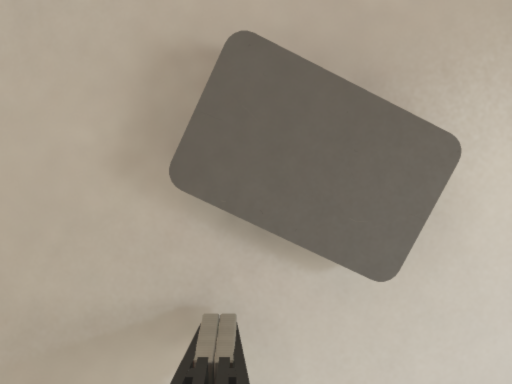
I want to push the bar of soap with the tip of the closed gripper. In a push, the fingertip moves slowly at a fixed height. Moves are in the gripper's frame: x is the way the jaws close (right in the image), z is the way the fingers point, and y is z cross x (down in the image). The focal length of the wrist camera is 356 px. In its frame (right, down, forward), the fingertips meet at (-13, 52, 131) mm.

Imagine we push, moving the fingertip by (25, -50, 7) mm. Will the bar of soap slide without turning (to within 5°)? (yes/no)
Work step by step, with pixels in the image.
The push goes from (220, 333) to (291, 199).
In the image, it goes mostly up.
The center of mass is at (309, 160).
The push's line passes through the center of mass.
Pushing up, through the center of mass, slides it with almost no turn.
Answer: yes
